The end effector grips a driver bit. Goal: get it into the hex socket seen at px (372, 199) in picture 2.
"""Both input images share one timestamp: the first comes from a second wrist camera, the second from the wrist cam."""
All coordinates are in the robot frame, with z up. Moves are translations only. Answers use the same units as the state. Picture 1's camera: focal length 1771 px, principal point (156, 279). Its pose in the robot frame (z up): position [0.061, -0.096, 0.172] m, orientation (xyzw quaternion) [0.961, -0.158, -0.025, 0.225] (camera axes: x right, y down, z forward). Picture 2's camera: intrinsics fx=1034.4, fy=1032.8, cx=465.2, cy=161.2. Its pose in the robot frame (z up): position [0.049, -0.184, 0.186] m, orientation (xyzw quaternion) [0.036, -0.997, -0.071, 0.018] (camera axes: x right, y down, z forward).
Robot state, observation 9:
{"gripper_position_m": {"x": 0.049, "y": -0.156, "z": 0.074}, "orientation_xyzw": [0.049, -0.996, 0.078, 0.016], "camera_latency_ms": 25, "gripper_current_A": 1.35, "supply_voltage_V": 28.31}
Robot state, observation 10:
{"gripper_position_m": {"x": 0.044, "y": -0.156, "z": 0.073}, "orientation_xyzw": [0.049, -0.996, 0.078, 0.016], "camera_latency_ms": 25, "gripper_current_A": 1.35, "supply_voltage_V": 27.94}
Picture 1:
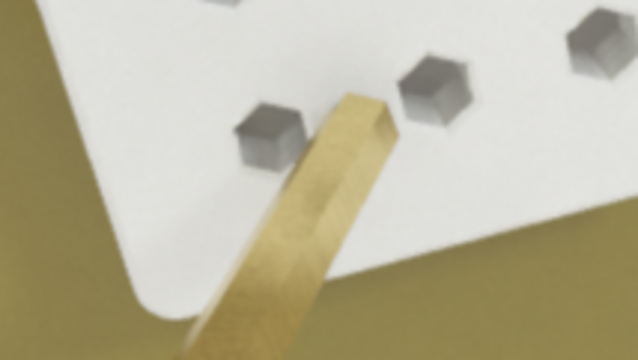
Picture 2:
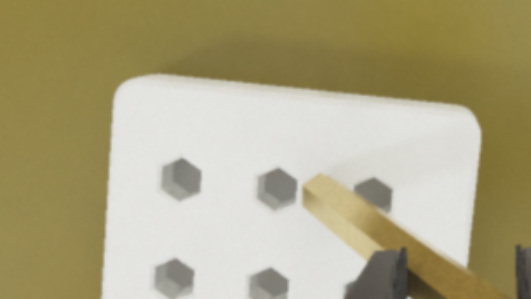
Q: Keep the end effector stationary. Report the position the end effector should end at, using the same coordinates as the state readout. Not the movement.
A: {"x": 0.044, "y": -0.156, "z": 0.073}
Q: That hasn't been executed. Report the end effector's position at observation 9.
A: {"x": 0.049, "y": -0.156, "z": 0.074}
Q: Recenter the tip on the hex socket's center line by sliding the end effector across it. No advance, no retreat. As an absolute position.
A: {"x": 0.036, "y": -0.155, "z": 0.073}
